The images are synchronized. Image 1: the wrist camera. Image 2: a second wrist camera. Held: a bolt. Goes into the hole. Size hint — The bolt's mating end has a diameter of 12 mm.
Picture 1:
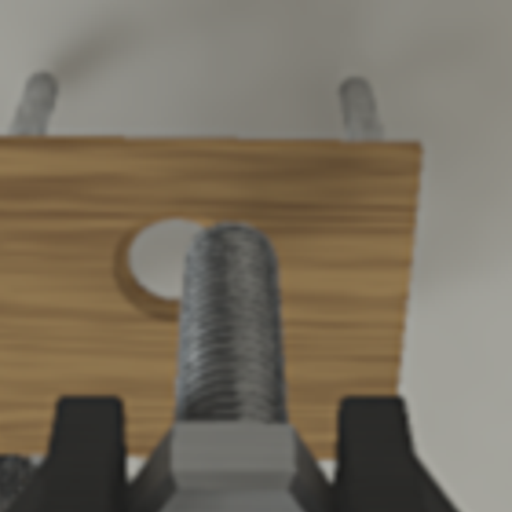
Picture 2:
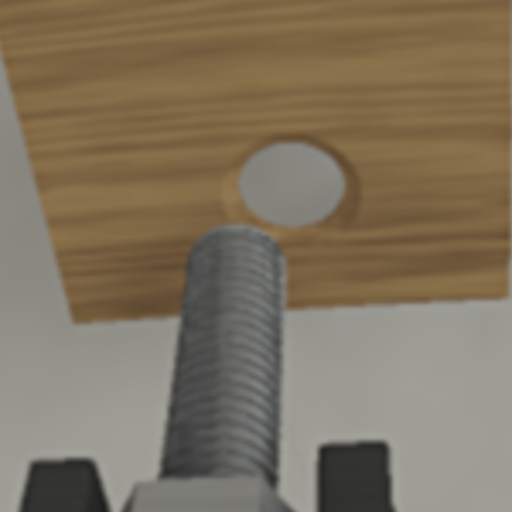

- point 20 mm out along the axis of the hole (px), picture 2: [289, 294]
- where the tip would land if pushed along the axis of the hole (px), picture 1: [231, 236]
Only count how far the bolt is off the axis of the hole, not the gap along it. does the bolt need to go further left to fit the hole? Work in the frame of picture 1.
yes
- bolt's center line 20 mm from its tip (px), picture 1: [231, 352]
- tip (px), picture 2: [236, 262]
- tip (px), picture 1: [231, 260]
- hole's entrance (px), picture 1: [176, 268]
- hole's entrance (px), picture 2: [291, 194]
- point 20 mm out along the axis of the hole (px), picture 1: [170, 355]
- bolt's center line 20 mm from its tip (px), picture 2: [227, 371]
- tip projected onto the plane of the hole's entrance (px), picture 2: [239, 232]
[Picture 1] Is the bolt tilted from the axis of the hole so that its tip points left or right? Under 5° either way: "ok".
ok
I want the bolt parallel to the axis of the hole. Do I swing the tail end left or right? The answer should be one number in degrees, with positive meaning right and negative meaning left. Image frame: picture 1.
0
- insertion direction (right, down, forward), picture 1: [0.00, -0.46, 0.89]
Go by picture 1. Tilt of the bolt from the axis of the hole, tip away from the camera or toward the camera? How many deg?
0°
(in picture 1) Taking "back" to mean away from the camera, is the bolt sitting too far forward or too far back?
too far forward
